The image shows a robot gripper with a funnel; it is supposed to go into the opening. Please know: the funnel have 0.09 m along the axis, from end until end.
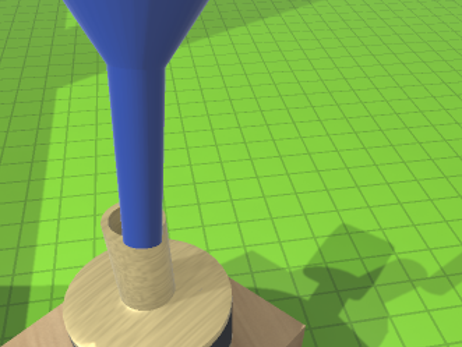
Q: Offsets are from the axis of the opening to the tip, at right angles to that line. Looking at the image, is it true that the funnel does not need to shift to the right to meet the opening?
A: Yes
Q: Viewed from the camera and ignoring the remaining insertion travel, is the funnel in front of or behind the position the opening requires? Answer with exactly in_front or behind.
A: in_front
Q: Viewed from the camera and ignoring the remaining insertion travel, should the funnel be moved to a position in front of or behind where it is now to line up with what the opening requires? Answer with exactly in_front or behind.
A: behind
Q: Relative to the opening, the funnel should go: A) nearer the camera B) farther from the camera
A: B
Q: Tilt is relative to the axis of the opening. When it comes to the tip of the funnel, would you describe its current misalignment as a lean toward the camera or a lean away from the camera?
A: Toward
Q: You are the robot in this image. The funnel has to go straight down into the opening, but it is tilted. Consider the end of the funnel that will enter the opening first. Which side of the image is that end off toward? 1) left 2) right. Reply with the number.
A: 1
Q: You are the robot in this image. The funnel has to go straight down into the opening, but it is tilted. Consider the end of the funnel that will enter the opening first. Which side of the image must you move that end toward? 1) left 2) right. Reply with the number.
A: 2
